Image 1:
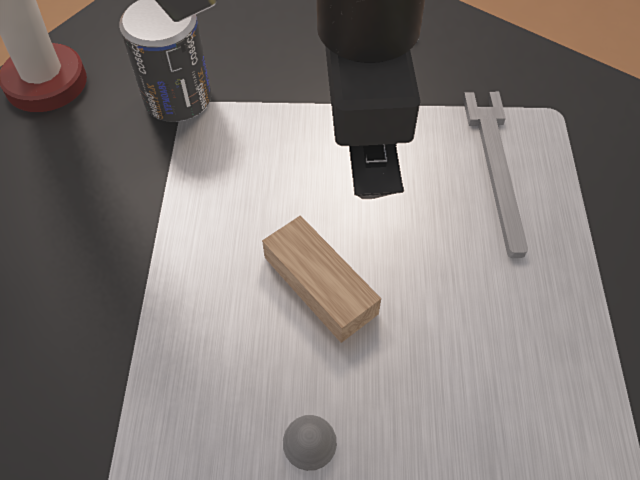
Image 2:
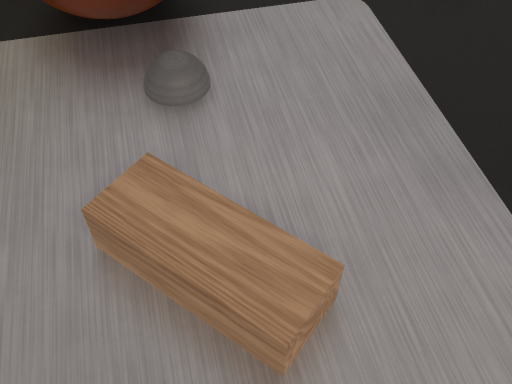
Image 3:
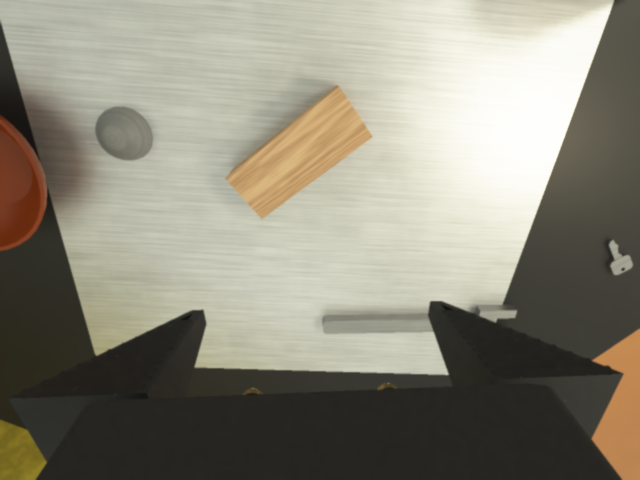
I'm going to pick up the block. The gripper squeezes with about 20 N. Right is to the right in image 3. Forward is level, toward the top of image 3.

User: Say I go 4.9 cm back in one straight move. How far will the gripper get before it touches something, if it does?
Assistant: All the way
